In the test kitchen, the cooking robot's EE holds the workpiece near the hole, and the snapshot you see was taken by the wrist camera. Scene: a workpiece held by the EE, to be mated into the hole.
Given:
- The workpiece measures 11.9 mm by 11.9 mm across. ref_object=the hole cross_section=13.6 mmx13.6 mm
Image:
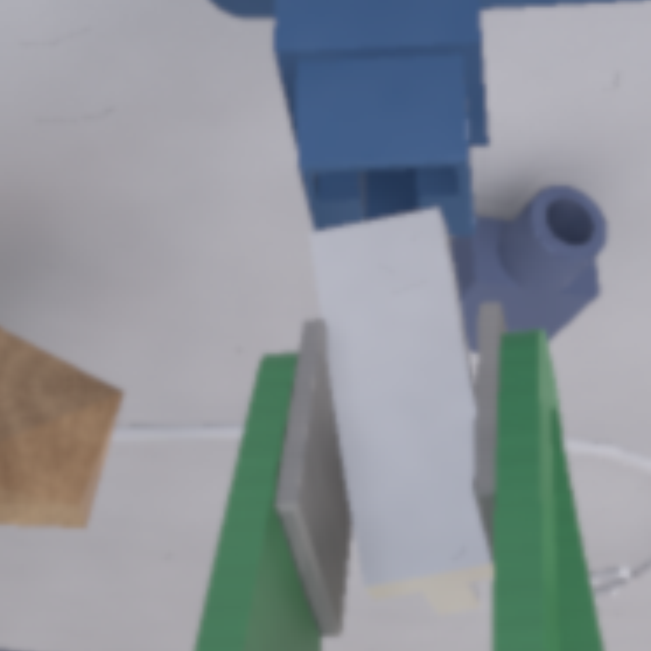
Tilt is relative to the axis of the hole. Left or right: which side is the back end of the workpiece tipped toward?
Right
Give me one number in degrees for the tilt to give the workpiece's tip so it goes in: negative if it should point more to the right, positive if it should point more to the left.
-6°
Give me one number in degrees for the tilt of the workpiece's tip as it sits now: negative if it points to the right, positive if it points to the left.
+6°
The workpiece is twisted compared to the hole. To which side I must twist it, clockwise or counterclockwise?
Clockwise
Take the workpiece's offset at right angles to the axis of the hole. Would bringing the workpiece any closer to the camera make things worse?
Yes
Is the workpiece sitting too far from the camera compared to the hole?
No
